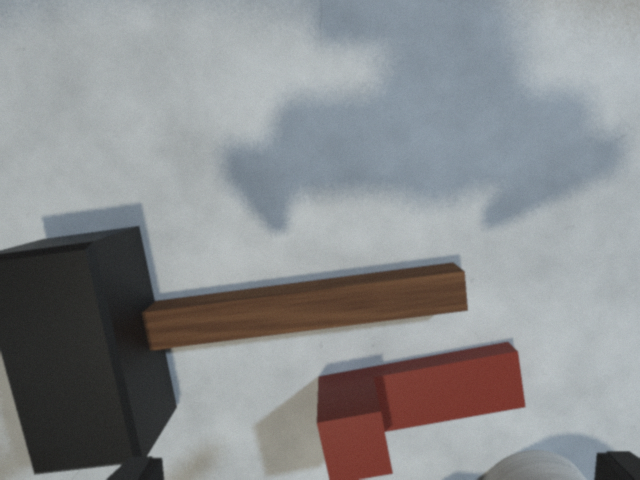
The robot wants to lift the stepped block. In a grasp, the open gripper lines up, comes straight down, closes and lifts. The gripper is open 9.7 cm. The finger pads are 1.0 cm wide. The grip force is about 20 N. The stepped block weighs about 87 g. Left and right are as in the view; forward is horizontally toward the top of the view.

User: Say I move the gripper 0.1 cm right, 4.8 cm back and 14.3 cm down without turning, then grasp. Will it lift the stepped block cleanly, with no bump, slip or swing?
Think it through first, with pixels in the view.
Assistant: Open fingertips: (261, 375) and (434, 373)
Their height above the table: 1.8 cm
Way in: clear.
The fingers overlap it by 3.1 cm from their tips.
They only catch its edge, so the first finger pushes it aside.
Answer: No

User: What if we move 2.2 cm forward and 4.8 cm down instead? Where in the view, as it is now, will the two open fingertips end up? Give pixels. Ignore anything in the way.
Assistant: (213, 315) and (512, 309)

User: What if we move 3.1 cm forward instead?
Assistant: (156, 348) and (608, 340)

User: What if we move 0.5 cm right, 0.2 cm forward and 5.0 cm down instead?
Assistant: (233, 368) and (521, 363)
